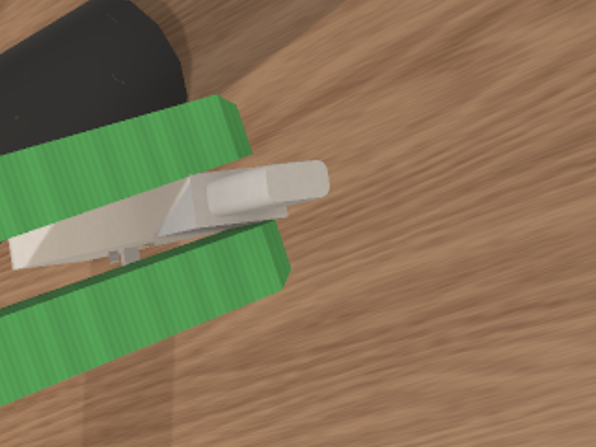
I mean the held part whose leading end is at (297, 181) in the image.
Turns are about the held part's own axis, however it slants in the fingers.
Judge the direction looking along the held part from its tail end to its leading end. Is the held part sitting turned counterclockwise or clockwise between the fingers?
Counterclockwise
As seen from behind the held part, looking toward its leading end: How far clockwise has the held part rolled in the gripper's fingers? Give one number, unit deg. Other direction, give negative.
-12
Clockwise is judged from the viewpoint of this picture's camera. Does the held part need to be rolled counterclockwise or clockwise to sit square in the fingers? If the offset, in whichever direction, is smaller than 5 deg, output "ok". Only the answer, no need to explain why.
Counterclockwise
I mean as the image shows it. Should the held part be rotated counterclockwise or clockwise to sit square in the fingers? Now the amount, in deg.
Counterclockwise, 12 deg
